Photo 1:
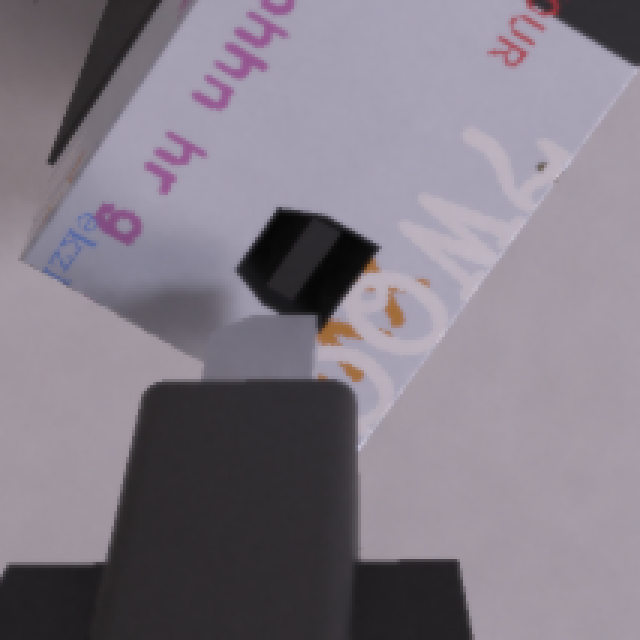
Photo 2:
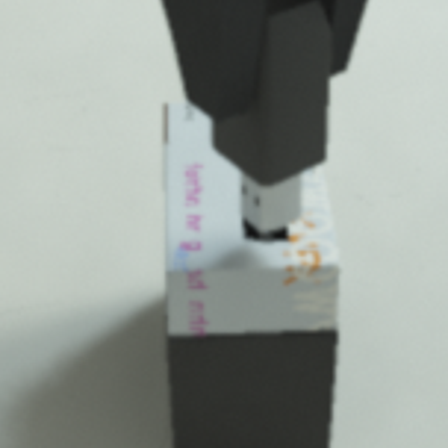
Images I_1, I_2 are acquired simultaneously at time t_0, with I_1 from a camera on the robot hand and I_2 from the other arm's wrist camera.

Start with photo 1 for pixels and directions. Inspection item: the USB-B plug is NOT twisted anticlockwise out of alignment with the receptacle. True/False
False
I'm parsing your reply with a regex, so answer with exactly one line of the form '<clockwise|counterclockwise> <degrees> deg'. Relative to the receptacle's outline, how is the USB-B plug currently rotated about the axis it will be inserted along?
counterclockwise 33.4 deg
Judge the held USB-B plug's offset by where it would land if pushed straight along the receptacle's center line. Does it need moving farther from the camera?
No.
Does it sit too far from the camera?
Yes.
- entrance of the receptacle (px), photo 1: (302, 265)
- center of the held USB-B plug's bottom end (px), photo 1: (264, 365)
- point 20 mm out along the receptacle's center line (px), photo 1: (287, 440)
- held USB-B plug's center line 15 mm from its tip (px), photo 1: (248, 509)
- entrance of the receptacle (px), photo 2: (265, 226)
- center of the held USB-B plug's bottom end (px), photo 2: (268, 215)
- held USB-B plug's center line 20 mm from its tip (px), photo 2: (269, 112)
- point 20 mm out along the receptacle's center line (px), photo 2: (265, 128)
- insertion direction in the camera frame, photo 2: [0.05, 0.76, 0.65]
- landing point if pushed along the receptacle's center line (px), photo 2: (268, 244)
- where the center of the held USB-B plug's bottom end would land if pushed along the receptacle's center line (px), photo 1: (270, 316)
